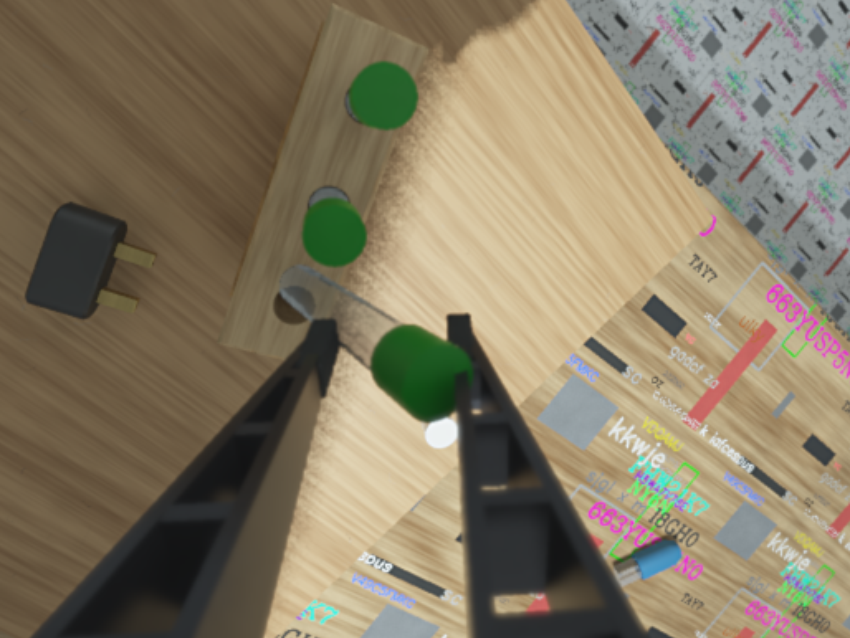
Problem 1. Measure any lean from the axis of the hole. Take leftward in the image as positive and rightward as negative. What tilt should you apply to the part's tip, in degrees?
-18°
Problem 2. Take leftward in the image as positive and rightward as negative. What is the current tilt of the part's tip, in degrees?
18°
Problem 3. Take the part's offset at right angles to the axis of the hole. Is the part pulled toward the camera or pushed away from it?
pulled
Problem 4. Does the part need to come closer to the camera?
No.
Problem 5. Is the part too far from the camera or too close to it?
Too close to the camera, by 9 mm.
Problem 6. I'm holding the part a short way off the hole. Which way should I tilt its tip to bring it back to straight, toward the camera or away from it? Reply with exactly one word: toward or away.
toward
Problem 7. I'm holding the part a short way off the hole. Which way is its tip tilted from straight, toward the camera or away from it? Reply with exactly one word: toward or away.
away
